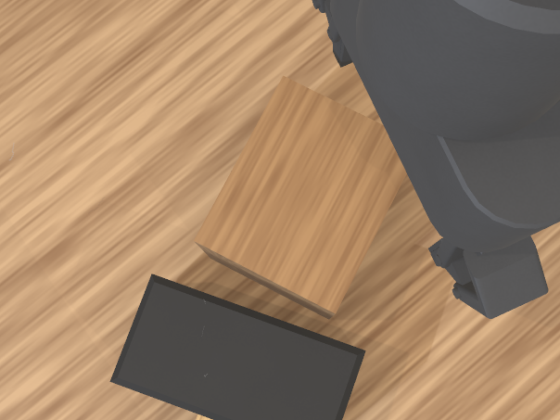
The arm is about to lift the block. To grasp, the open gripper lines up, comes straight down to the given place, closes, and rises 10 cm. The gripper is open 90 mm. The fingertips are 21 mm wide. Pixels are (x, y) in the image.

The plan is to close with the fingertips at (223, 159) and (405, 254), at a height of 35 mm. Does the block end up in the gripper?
Yes.
